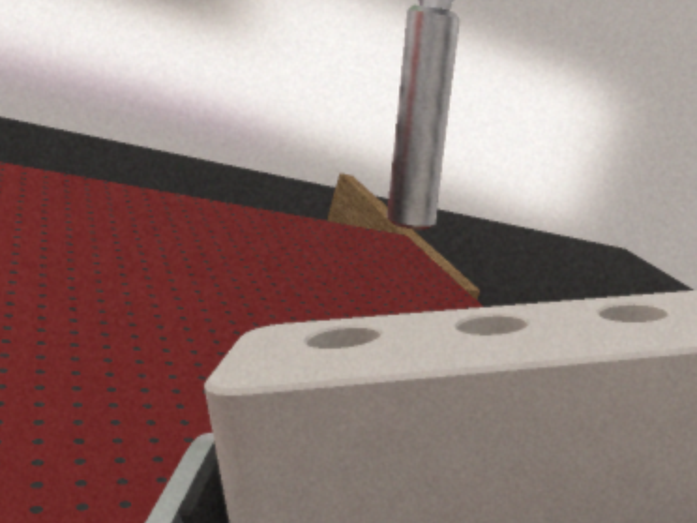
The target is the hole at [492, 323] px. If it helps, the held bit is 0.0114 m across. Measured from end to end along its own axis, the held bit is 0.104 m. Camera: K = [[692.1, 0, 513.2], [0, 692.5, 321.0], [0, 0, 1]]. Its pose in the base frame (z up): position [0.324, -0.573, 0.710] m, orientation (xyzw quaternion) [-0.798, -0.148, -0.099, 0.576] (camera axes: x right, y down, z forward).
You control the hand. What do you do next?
Swing the held bit's rear end 11 deg left and 4 deg to the far side, pivoting on its leading end. Move the held bit 14.8 mm right and 47.5 mm to the near side. Then guide it straight in.
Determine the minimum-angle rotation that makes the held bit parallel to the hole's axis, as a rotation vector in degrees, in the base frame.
[-2, -12, -1]
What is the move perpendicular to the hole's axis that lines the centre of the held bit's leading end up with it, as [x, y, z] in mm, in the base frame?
[23.5, -42.9, 9.4]
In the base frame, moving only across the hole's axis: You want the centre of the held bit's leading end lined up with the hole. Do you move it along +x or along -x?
+x
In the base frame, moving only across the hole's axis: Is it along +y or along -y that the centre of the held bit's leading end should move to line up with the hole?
-y
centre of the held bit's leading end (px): (410, 224)
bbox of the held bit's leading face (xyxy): [391, 219, 429, 229]
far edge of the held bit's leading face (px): (411, 220)
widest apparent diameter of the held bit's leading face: 39 px
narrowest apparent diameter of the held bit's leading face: 9 px
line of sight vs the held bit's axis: 77 deg
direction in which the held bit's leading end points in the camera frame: [-0.16, 0.93, 0.34]
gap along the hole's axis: 11.3 mm
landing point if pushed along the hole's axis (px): (414, 271)
